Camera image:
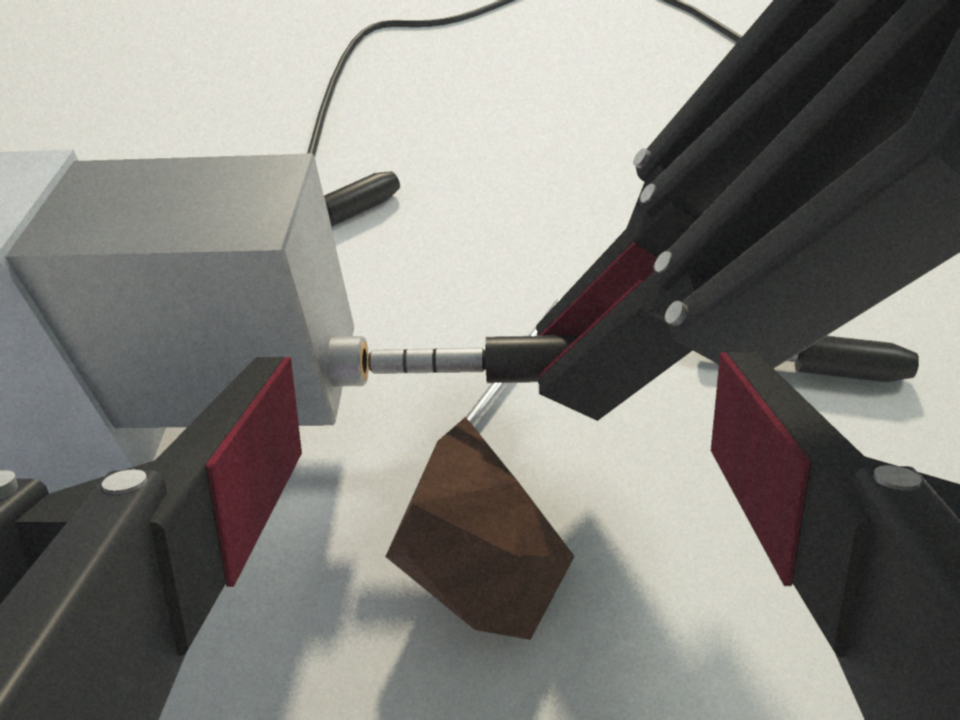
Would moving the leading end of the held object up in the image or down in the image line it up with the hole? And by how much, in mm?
0.2 mm up

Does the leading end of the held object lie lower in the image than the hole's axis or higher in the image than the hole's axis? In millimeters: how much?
0.2 mm lower

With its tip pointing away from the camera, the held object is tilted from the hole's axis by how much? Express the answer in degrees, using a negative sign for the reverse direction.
0

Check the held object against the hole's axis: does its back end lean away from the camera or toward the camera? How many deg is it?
0 degrees
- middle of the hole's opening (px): (364, 360)
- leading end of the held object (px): (369, 361)
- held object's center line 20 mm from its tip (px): (447, 360)
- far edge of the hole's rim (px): (367, 360)
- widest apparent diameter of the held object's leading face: 17 px
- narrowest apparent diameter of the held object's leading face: 3 px
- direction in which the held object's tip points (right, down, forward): [-1.00, 0.02, 0.05]
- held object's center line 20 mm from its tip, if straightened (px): (447, 360)
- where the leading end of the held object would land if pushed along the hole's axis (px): (363, 361)
